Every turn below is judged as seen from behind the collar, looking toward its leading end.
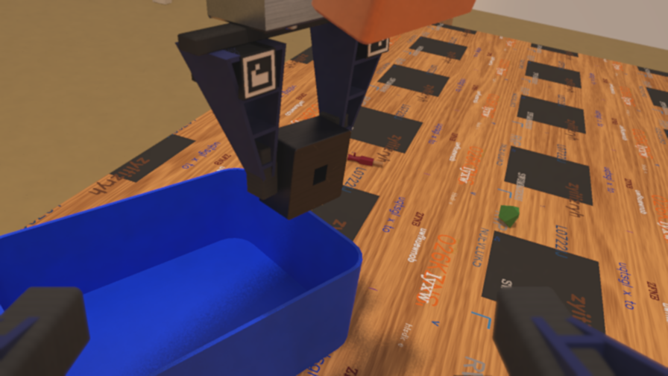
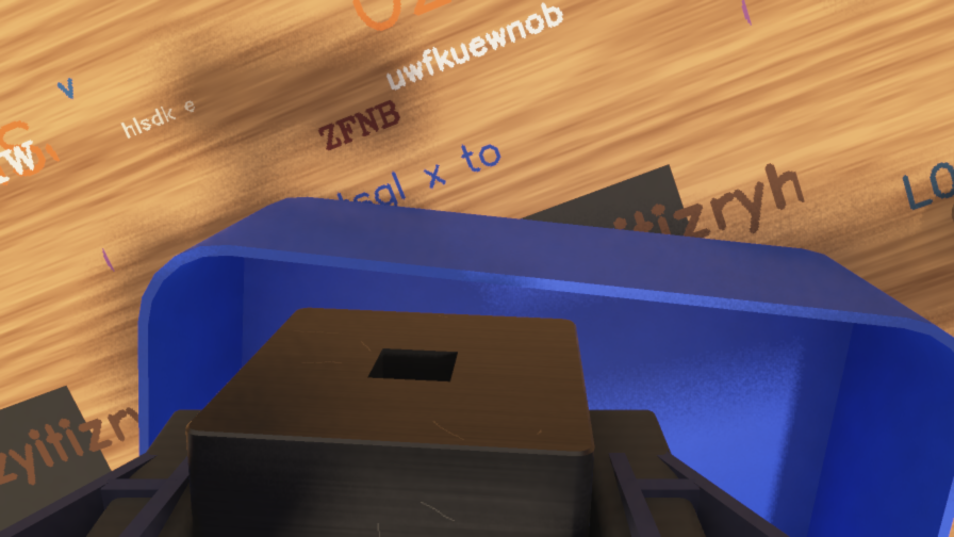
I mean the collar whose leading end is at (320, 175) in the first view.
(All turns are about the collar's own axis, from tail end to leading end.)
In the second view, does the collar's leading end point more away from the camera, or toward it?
toward
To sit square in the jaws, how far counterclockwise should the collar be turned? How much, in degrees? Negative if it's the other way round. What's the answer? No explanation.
-4
